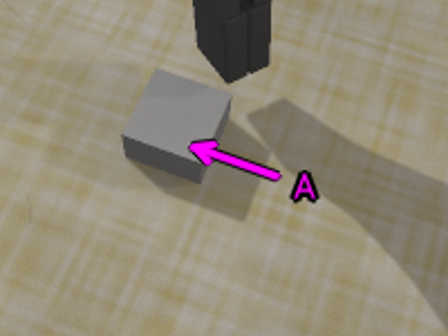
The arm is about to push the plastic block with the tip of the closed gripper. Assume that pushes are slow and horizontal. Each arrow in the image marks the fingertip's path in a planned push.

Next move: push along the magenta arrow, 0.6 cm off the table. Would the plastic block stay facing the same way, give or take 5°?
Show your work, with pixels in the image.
The push goes from (276, 176) to (194, 147).
In the image, it goes mostly left.
The center of mass is at (177, 125).
The push's line passes below the center of mass.
Pushing left, below the center of mass, turns it clockwise.
Answer: No.
